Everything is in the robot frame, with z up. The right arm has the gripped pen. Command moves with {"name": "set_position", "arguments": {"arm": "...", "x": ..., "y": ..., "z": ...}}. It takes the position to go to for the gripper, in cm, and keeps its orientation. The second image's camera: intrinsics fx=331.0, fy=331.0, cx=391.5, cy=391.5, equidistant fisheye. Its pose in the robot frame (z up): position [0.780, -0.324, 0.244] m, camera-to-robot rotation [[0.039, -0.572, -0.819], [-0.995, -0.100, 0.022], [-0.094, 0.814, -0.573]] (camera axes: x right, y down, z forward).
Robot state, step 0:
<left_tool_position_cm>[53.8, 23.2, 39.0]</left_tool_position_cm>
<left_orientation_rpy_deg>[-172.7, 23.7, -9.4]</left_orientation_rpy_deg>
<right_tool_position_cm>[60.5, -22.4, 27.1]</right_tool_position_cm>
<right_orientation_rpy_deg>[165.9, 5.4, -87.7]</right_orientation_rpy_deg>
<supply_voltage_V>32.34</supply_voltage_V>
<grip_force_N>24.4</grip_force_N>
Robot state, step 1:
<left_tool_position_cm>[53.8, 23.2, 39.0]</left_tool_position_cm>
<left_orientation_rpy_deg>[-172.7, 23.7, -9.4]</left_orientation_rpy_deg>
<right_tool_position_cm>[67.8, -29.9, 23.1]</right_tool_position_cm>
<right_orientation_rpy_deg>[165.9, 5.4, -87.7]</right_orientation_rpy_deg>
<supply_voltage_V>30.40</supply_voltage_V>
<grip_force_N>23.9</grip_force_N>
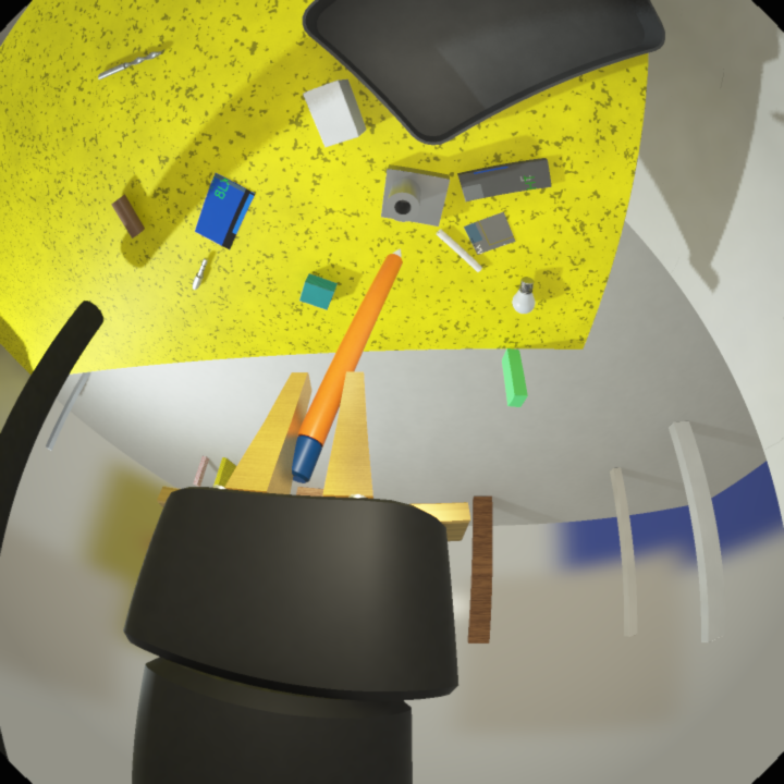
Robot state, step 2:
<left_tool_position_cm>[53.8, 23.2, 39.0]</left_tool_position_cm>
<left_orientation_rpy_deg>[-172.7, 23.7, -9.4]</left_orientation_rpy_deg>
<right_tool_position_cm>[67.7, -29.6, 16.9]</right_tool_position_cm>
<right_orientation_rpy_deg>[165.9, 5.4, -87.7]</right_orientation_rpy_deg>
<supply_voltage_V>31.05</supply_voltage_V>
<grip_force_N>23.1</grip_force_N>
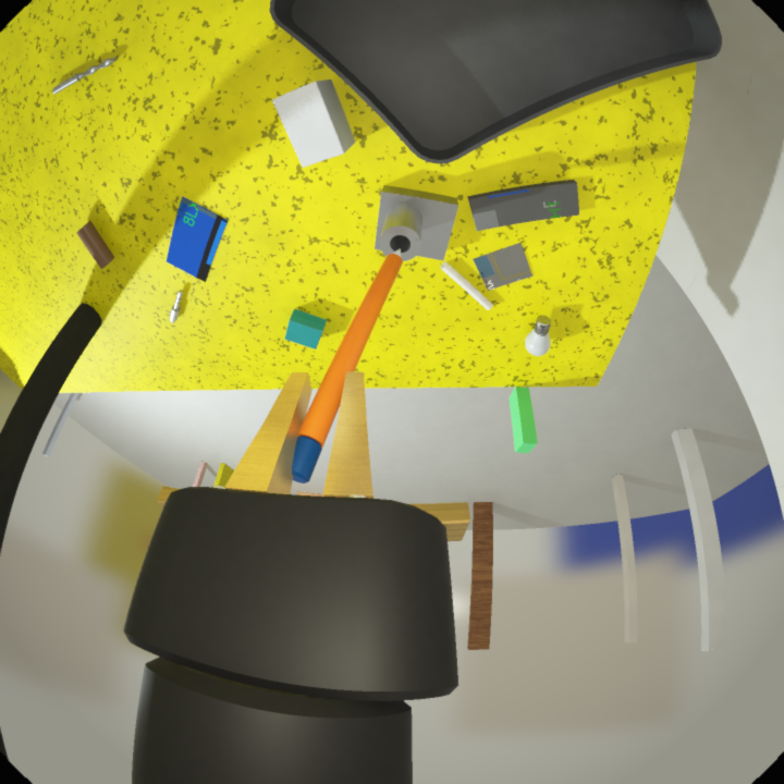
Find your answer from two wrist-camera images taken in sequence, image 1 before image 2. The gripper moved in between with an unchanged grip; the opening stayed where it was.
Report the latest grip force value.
23.1 N
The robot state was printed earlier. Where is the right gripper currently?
[67.7, -29.6, 16.9]
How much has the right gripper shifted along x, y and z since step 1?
[-0.1, 0.3, -6.2]
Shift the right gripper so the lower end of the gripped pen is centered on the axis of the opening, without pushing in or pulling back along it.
{"name": "set_position", "arguments": {"arm": "right", "x": 67.8, "y": -29.6, "z": 16.9}}
